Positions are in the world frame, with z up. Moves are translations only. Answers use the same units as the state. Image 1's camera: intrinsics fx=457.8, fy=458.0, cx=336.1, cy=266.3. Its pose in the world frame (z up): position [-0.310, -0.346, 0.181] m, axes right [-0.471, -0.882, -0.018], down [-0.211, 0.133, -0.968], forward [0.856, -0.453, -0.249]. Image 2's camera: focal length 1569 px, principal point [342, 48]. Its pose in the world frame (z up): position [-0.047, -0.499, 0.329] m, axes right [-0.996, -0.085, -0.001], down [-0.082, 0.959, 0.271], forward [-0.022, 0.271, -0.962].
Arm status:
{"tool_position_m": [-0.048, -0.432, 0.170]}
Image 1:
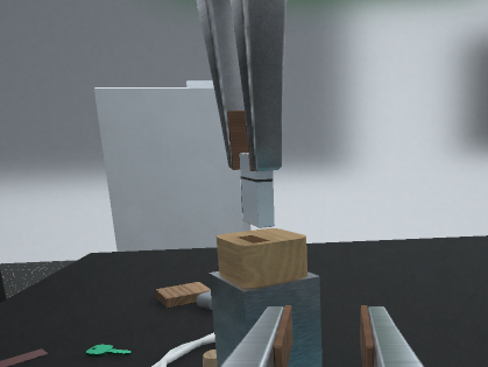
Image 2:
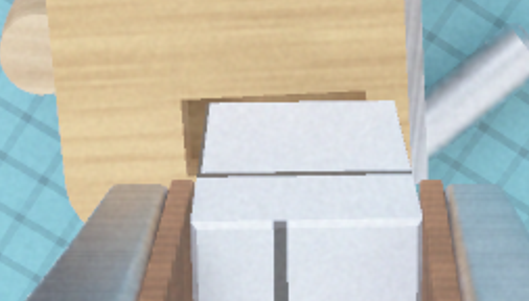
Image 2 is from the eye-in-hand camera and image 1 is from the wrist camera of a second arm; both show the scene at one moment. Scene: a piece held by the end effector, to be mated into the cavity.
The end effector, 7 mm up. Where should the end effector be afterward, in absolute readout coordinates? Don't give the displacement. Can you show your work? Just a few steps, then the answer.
Now at [-0.048, -0.432, 0.170]
Move by [0.000, 0.000, 0.007]
x: -0.048 + 0.000 = -0.048
y: -0.432 + 0.000 = -0.432
z: 0.170 + 0.007 = 0.177
Answer: [-0.048, -0.432, 0.177]
